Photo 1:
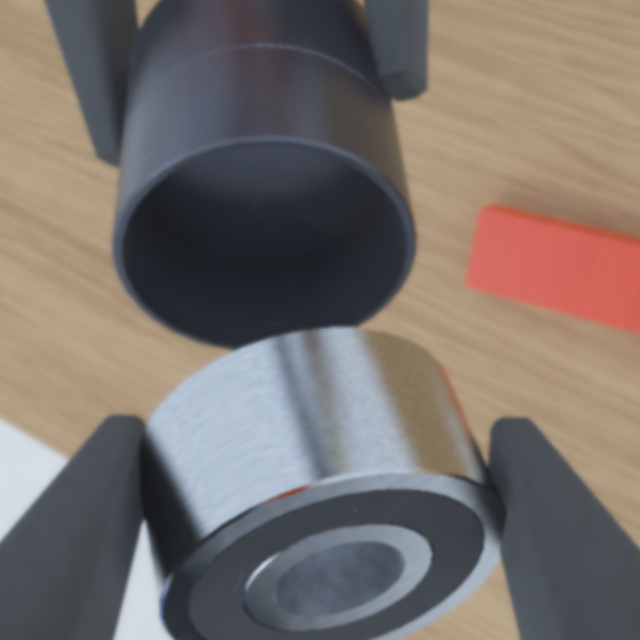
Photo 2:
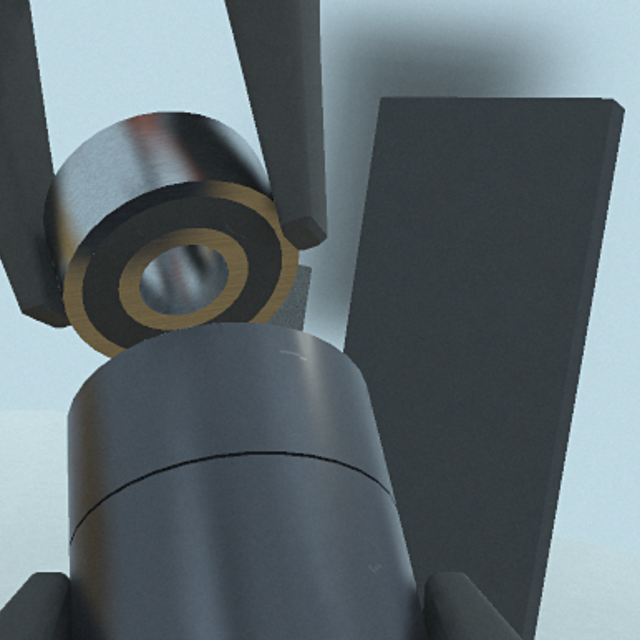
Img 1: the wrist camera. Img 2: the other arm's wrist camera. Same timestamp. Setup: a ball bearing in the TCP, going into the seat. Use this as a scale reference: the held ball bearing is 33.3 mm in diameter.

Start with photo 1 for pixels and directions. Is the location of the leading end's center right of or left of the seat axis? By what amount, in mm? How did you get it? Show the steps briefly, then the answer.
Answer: Leading end at (299, 439), seat at (265, 257)
Gap along the axis ≈ 25.6 mm
Pushed straight in, it lands at (288, 261)
Its miss has a component of 22.5 px right
Scale that way ≈ 8.38 px/mm
Offset = 22.5 / 8.38 = 2.7 mm
Final answer: Right, 2.7 mm
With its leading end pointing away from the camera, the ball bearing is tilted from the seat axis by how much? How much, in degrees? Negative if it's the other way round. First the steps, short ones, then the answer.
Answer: If it were straight, the ball bearing would be seen about 55° from end-on
It's seen about 55° from end-on
Its back end leans 55 - 55 = 0°
Final answer: 0
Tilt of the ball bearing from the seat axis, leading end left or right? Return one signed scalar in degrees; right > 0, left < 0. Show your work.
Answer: Leading end at (299, 439)
10 mm back along its center line: (323, 522)
If it were straight, that would be at (304, 525)
The difference has a component of 18.9 px right
At about 10.4 px/mm, that's 18.9 / 10.4 = 1.8 mm
Its back end leans asin(1.8 / 10) = 10° that way, so its leading end points left
Final answer: -10
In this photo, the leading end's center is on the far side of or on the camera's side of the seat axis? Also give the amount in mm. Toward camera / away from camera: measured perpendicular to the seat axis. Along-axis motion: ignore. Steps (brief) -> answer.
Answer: Photo 1: leading end at (299, 439), seat at (265, 257)
Photo 2: leading end at (184, 281), seat at (219, 420)
Let g be the gap along the axis, d the offset away from photo 1's camera, and s the offset to the right in photo 1
s ≈ 2.7 mm
In photo 1 it looks 18.9 mm out along the axis: 0.71 g + 0.7 d - 0.01 s = 18.9
In photo 2 it looks 19.6 mm out along the axis: 0.81 g - 0.56 d - 0.19 s = 19.6
Solving: g = 25.6 mm, d = 1.1 mm
Final answer: Far side, 1.1 mm
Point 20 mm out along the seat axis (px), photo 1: (271, 391)
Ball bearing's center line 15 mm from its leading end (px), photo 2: (158, 214)
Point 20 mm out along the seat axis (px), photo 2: (203, 299)
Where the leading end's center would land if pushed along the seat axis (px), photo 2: (202, 431)
